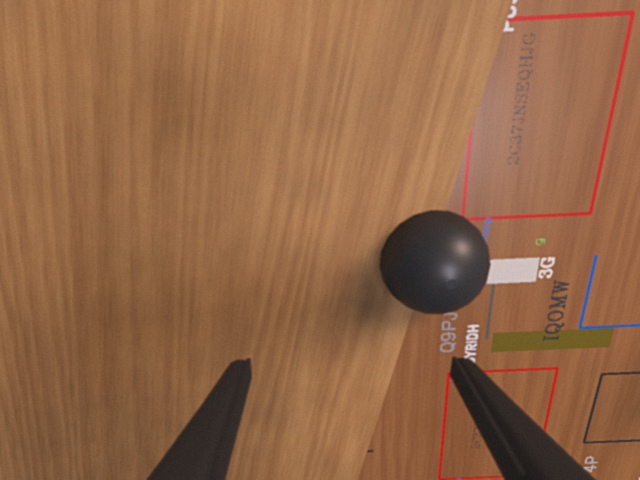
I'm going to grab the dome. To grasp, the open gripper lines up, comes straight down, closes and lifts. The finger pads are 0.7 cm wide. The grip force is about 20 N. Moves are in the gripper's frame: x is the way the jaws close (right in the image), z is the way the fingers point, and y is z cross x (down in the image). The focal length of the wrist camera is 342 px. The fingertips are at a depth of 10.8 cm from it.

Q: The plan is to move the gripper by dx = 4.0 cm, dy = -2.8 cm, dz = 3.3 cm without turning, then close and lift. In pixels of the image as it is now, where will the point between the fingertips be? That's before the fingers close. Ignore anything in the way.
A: (449, 247)

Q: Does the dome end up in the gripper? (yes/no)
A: no

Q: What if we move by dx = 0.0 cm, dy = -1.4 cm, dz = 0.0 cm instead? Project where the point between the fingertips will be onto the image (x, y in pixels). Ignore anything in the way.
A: (352, 329)

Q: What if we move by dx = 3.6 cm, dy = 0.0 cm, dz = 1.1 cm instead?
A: (453, 343)

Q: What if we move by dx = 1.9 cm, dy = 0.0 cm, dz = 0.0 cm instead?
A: (409, 365)

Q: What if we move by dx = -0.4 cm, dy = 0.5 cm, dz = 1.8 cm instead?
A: (334, 346)
